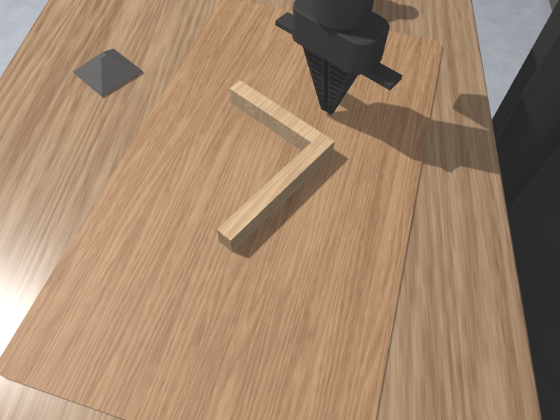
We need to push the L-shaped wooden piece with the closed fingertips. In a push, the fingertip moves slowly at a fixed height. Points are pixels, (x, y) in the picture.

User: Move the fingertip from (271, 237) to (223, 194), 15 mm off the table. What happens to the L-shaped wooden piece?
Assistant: It slides, and turns clockwise by about 25° (seen from above).
